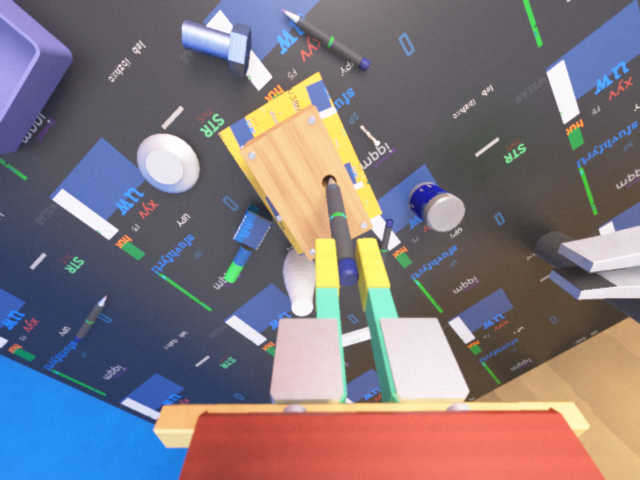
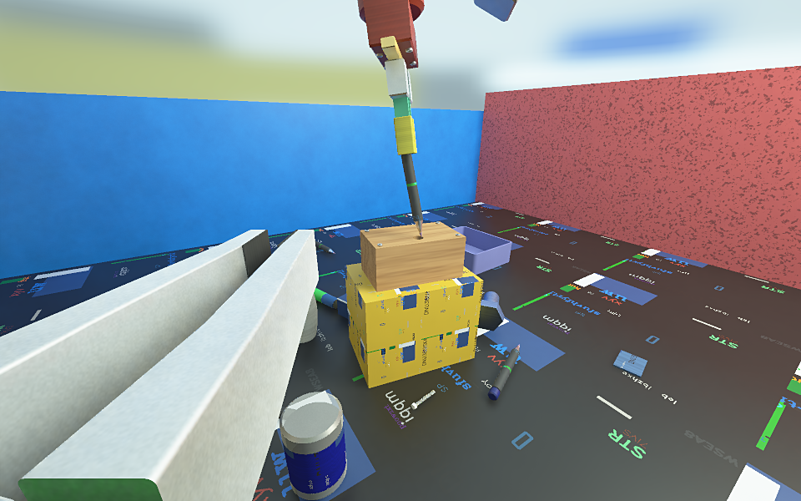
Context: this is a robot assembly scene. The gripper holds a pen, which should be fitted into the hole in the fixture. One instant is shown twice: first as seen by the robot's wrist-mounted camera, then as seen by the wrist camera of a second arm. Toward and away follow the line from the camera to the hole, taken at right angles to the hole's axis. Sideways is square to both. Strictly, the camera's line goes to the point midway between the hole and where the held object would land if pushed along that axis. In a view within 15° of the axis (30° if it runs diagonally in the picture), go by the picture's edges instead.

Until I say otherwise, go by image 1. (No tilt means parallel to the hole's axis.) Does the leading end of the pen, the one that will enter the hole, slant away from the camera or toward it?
toward
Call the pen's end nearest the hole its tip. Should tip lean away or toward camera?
away
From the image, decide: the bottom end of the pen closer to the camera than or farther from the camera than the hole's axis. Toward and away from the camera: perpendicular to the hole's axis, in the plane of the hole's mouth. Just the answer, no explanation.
closer
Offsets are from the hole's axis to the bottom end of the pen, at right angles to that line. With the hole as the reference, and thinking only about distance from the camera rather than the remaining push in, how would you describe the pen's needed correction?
Further from the camera
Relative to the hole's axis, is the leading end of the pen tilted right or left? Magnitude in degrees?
8.6 degrees right
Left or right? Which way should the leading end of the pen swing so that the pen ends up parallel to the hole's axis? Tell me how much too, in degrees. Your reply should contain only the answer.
8.6 degrees left
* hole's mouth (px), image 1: (329, 182)
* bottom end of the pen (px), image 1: (330, 178)
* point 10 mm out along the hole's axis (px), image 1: (331, 186)
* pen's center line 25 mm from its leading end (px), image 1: (334, 198)
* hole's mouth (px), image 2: (418, 237)
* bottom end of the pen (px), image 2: (421, 236)
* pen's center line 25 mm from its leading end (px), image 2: (416, 209)
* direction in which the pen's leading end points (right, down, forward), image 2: [0.19, 0.93, 0.30]
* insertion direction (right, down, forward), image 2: [-0.01, 0.92, 0.38]
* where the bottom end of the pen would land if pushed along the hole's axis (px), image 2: (421, 238)
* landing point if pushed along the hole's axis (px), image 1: (330, 177)
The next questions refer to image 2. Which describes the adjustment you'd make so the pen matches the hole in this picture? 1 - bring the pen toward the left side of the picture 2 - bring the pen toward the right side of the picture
1
